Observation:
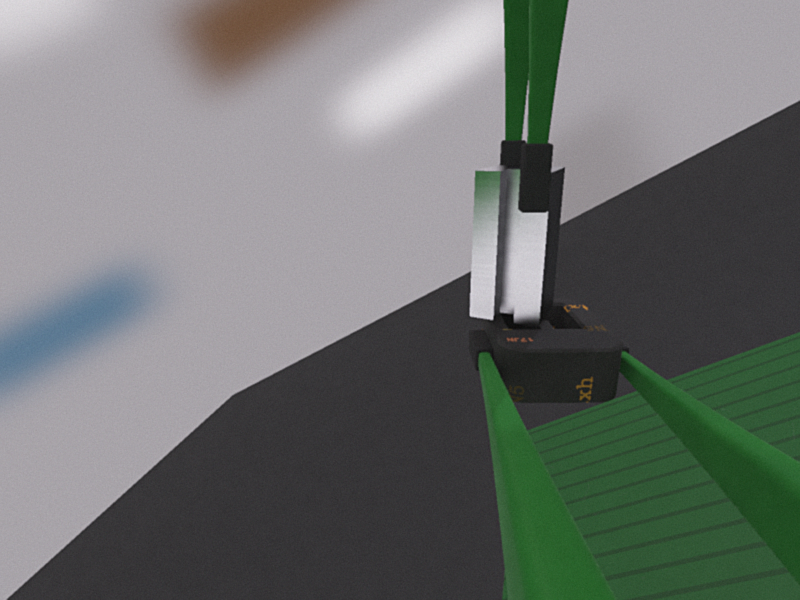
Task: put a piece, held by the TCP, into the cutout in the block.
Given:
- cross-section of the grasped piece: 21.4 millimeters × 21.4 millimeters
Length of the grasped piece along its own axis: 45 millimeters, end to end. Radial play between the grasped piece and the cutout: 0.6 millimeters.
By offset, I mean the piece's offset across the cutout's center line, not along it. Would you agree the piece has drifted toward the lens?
Yes
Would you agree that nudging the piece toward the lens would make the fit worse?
Yes
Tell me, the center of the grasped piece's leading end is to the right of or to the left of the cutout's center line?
Left
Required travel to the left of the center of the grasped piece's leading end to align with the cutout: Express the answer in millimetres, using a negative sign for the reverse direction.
-8.0
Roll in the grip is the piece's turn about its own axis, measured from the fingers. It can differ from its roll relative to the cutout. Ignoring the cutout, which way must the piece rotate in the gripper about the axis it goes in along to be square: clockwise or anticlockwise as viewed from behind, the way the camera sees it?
anticlockwise
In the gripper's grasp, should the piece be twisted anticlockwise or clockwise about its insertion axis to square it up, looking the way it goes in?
Anticlockwise
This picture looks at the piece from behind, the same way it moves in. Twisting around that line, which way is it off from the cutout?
Clockwise.
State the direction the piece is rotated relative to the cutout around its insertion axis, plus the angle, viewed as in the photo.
clockwise, 26°
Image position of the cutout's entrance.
[537, 315]
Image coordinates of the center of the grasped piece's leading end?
[512, 310]
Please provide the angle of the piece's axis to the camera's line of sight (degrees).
70 degrees
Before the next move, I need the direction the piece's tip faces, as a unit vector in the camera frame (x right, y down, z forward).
[0.01, 0.95, 0.32]
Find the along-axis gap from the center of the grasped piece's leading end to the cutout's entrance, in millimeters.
1.7 mm
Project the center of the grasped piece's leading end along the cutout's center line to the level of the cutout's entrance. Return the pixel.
[512, 315]
